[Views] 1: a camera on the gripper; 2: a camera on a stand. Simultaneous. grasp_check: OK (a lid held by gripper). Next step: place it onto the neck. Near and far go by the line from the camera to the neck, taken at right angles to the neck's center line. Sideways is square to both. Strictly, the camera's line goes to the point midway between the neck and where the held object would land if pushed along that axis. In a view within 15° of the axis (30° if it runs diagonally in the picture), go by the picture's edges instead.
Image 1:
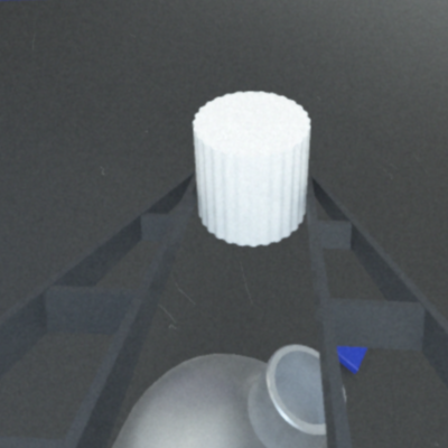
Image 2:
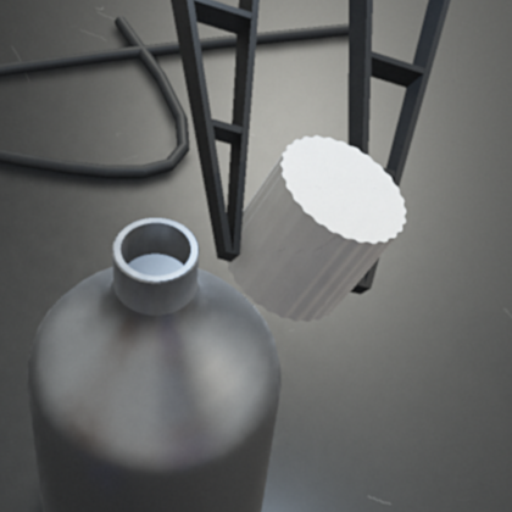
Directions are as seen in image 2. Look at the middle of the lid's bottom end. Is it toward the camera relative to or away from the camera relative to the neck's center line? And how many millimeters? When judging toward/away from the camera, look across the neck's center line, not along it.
toward, 23.8 mm
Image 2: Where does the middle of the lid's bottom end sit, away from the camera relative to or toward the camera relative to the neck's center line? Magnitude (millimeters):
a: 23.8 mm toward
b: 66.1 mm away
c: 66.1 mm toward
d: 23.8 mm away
a
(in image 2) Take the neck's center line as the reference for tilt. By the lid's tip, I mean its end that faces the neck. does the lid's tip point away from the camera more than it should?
no
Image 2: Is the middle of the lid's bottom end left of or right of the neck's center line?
right
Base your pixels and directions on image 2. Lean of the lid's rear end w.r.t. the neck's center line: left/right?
right
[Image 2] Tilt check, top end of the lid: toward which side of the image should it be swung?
Left
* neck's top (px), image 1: (307, 385)
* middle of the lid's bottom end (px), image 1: (251, 205)
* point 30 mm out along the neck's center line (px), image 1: (364, 311)
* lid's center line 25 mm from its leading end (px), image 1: (251, 126)
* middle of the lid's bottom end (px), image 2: (283, 268)
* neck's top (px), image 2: (155, 248)
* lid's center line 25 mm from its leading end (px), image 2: (340, 192)
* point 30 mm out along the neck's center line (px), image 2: (157, 160)
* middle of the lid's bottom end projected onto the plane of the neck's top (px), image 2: (273, 336)
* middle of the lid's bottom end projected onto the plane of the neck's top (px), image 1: (220, 264)
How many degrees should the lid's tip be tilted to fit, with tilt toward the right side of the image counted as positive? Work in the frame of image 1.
-20°
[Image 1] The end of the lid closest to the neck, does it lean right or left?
It leans right.
